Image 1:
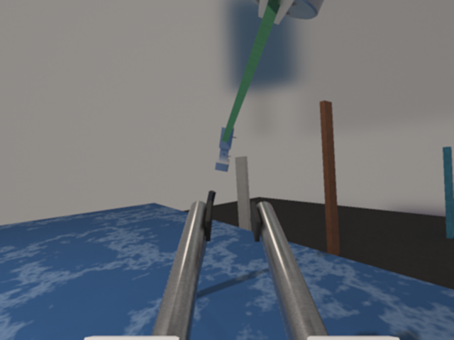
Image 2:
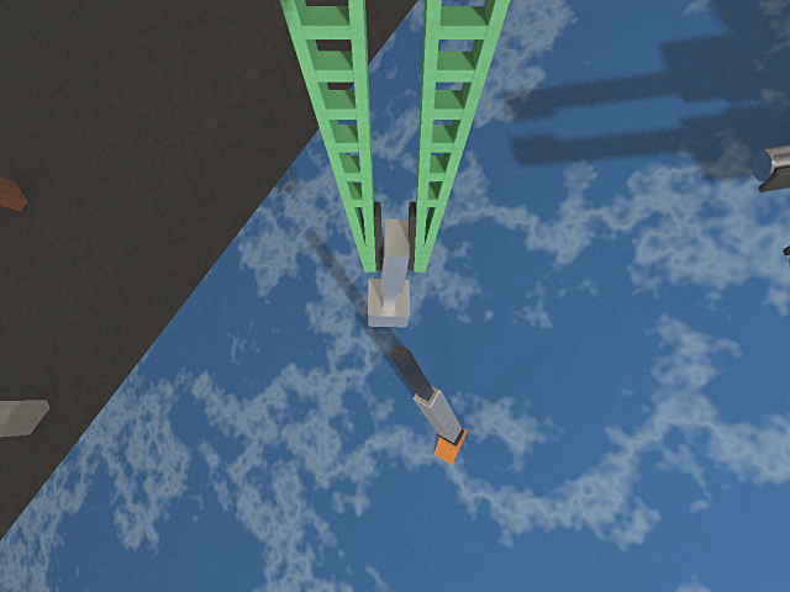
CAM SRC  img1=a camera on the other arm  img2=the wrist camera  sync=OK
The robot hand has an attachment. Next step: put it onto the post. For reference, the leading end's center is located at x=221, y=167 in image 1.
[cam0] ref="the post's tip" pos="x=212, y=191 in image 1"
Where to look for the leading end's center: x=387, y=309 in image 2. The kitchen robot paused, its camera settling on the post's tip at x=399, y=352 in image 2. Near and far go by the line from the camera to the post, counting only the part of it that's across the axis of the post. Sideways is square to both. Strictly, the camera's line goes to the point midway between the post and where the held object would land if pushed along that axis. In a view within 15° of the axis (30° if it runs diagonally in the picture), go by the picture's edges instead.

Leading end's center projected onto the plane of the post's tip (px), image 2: x=406, y=341
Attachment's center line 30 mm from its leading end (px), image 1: x=225, y=143
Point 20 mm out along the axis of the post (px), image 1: x=216, y=175
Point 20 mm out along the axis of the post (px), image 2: x=386, y=333
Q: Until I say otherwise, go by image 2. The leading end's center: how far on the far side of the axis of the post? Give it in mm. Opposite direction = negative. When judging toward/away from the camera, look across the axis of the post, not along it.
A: 2
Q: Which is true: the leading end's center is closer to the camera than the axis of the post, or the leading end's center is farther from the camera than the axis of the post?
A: Farther
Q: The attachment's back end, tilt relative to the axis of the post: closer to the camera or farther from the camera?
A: Closer
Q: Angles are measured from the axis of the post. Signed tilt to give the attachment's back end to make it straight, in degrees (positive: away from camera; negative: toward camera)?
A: +11°
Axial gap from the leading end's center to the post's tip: 31 mm
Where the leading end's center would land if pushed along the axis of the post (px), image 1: x=216, y=193
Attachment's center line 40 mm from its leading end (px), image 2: x=394, y=253
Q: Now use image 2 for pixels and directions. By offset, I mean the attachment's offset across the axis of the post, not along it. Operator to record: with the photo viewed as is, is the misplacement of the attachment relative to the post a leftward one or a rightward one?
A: Rightward
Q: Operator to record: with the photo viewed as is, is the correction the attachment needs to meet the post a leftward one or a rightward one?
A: Leftward
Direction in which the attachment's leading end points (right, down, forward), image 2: [-0.07, 0.44, 0.90]
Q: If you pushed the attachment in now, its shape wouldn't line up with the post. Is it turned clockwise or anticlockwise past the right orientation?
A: It's turned anticlockwise past it.
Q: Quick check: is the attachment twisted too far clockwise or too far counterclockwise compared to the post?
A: counterclockwise
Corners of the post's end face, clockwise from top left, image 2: x=397, y=343, x=409, y=349, x=401, y=361, x=389, y=355
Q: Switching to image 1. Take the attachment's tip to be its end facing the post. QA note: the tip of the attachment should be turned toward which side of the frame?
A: Left
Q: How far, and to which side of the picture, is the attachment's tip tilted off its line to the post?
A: 3° to the right
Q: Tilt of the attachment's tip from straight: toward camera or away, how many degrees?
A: Away, 18°
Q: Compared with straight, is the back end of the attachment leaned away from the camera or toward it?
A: Toward the camera
